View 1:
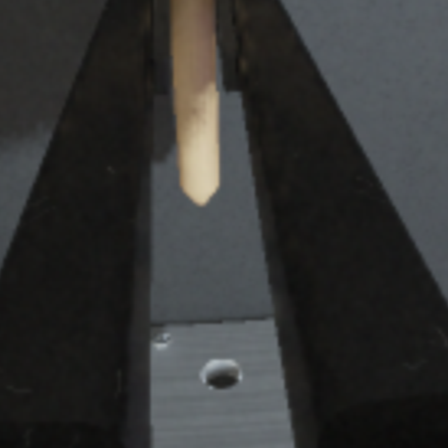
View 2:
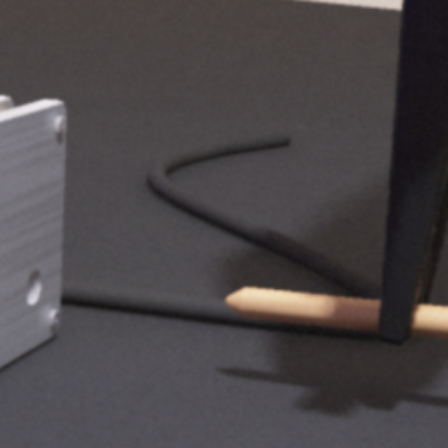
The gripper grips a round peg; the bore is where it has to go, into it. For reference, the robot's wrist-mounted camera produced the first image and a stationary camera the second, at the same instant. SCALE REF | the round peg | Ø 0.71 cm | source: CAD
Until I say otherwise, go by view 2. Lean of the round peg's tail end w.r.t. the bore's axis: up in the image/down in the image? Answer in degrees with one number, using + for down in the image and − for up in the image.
-1
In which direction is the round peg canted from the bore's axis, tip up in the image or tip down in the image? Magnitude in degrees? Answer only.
1° down
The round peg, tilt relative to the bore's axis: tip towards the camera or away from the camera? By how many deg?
1° away
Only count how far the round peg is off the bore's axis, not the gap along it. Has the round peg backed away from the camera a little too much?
Yes
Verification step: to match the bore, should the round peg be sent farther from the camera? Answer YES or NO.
NO
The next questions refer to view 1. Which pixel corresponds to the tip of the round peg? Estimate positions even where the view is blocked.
(200, 200)
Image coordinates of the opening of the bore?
(222, 373)
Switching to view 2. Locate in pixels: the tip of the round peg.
(227, 301)
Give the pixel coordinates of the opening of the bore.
(33, 286)
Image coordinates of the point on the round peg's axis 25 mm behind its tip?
(331, 311)
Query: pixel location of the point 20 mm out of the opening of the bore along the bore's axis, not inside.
(109, 296)
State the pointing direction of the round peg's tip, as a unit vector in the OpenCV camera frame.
[-0.90, -0.10, 0.41]
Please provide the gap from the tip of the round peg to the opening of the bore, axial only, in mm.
49.2
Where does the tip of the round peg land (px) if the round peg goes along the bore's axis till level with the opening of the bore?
(36, 277)
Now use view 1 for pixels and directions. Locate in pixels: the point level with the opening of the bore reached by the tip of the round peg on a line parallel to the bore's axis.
(214, 380)
